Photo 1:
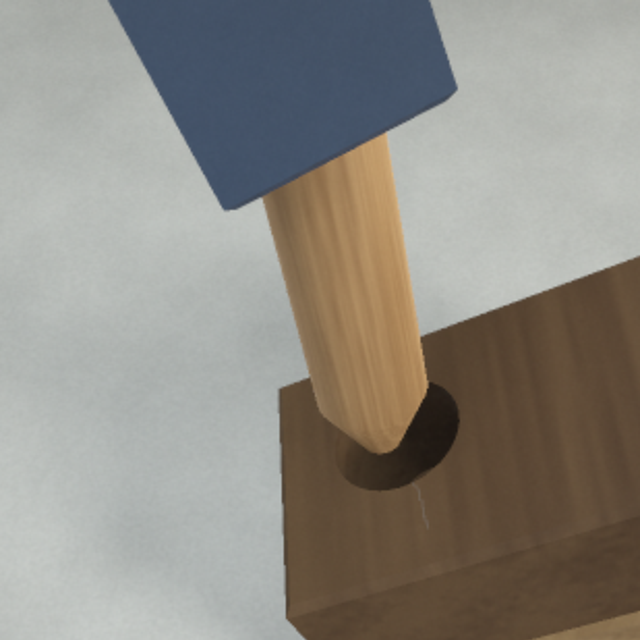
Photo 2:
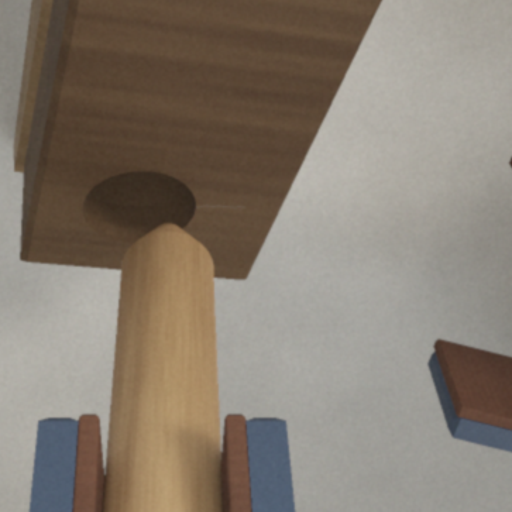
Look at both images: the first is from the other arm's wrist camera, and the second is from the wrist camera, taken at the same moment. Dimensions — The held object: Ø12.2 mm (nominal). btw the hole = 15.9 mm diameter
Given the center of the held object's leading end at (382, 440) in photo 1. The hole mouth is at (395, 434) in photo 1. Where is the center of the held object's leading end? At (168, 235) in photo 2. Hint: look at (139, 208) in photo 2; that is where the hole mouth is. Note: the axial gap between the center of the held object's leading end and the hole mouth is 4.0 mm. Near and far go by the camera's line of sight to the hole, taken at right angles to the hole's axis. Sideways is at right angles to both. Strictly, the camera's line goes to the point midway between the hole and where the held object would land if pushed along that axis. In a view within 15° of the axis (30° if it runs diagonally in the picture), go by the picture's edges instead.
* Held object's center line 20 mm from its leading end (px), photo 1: (350, 293)
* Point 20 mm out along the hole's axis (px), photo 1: (324, 320)
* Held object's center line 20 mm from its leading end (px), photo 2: (166, 334)
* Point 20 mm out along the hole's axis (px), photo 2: (146, 330)
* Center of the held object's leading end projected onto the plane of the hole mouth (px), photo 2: (166, 212)
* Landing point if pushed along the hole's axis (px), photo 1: (395, 461)
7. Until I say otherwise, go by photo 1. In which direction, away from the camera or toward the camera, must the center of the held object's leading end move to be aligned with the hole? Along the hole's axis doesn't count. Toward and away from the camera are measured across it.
Away
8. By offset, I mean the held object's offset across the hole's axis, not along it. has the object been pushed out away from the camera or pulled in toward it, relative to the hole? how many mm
pulled in toward the camera, 4 mm
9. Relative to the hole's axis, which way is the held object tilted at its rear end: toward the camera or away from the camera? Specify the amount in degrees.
2.3 degrees away
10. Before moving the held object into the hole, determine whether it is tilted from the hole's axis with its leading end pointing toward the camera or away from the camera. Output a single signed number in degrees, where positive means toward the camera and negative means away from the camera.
2.3
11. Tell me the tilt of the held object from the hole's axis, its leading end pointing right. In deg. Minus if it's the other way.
-15.5
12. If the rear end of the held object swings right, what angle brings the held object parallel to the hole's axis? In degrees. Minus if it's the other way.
-15.5
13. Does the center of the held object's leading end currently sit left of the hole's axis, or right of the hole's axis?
Left
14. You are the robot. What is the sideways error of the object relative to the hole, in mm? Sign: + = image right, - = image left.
-2 mm
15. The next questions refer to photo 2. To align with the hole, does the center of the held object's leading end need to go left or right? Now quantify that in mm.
4 mm left
